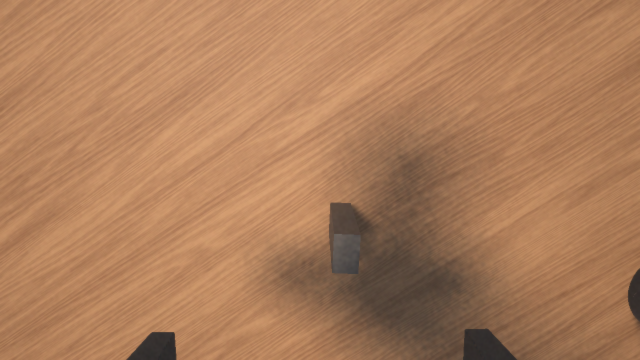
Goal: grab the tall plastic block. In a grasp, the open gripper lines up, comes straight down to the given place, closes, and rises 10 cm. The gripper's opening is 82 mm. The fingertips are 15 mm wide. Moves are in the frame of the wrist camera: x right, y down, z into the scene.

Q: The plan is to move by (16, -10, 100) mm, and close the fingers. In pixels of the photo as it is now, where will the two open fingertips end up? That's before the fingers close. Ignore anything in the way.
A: (271, 258) and (432, 256)

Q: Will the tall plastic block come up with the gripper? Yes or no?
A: No
